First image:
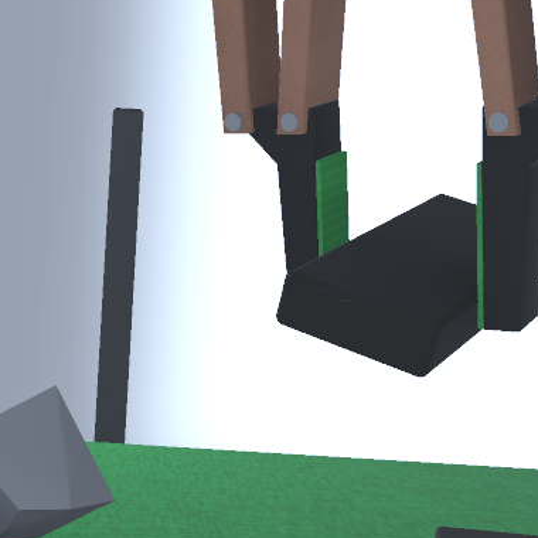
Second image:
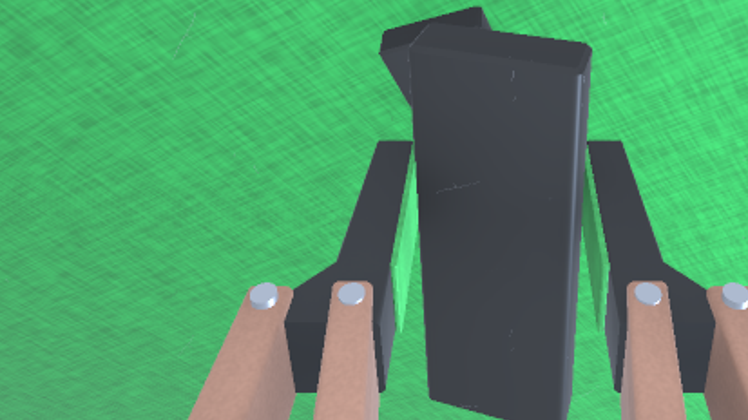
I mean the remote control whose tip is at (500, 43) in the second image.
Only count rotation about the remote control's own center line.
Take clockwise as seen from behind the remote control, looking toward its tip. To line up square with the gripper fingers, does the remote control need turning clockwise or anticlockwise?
Clockwise
